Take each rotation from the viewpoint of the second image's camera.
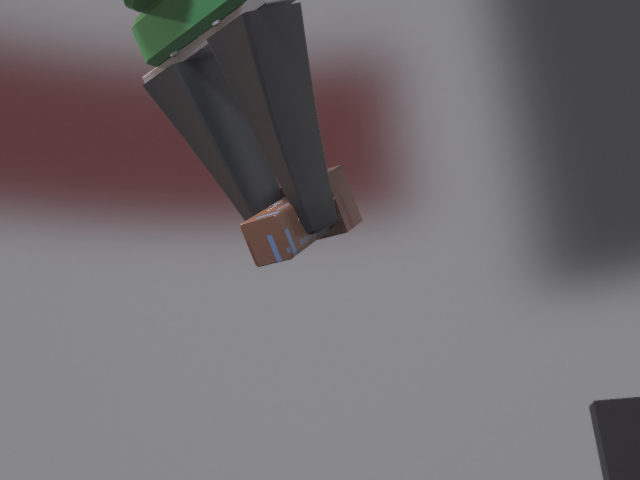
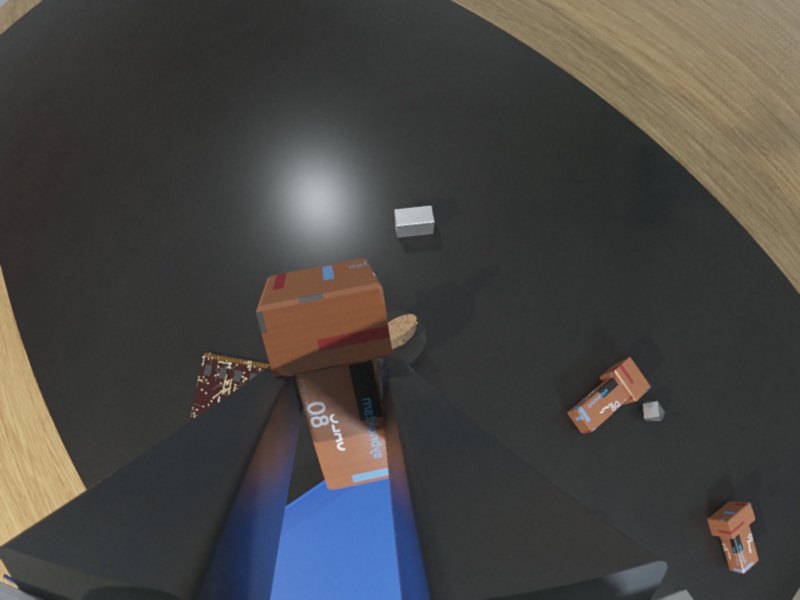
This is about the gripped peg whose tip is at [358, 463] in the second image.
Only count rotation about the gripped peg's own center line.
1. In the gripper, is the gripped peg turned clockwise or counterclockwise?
Counterclockwise
